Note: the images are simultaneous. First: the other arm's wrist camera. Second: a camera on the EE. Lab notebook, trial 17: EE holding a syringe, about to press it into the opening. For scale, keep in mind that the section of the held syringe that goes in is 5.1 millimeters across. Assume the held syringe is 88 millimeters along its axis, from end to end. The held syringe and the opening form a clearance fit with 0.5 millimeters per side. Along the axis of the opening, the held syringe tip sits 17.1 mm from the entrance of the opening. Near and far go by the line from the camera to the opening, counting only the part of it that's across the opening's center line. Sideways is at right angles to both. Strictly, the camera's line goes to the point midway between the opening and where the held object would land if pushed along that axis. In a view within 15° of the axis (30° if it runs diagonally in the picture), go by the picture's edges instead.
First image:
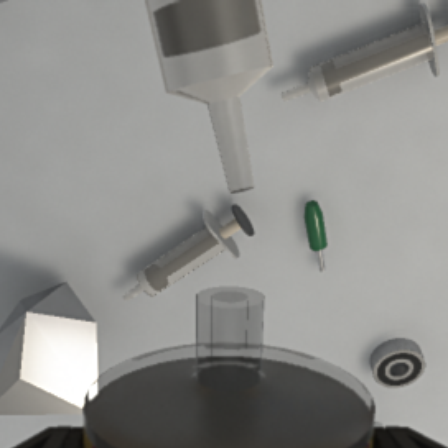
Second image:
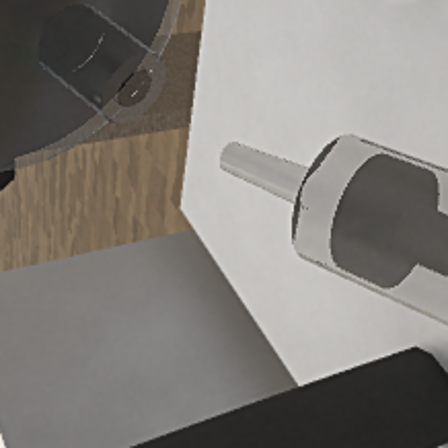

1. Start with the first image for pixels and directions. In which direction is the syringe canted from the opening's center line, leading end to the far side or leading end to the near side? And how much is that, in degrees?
Near side, 4°
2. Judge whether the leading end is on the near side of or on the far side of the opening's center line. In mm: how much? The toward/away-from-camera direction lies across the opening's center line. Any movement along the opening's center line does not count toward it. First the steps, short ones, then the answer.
The first image: leading end at (242, 190), opening at (230, 296)
The second image: leading end at (229, 156), opening at (134, 88)
Let g be the gap along the axis, d the offset away from the first image's camera, and s the offset to the right in the first image
s ≈ 1.6 mm
In the first image it looks 17.1 mm out along the axis: 0.95 g + 0.31 d = 17.1
In the second image it looks -0.6 mm across the axis (down is positive): -0.66 d + 0.75 s = -0.6
Solving: g = 17.1 mm, d = 2.7 mm
=> Far side, 2.7 mm
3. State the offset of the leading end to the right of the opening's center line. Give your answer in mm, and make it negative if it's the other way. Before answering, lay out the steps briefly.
Leading end at (242, 190), opening at (230, 296)
Gap along the axis ≈ 17.1 mm
Pushed straight in, it lands at (239, 291)
Its miss has a component of 9.4 px right
Scale that way ≈ 5.9 px/mm
Offset = 9.4 / 5.9 = 1.6 mm
=> 1.6
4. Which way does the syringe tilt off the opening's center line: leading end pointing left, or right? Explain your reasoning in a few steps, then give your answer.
Leading end at (242, 190)
20 mm back along its center line: (214, 57)
If it were straight, that would be at (245, 53)
The difference has a component of 30.6 px left
At about 6.65 px/mm, that's 30.6 / 6.65 = 4.6 mm
Its rear end leans asin(4.6 / 20) = 13° that way, so its leading end points right
=> Right
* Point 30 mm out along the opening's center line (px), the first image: (233, 105)
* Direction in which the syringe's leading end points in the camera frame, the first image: [0.23, 0.91, 0.35]
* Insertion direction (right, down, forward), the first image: [0.00, 0.90, 0.44]
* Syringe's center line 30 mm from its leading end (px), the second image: (423, 235)
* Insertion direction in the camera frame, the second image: [-0.72, -0.51, 0.47]
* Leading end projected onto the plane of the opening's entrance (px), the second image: (147, 93)
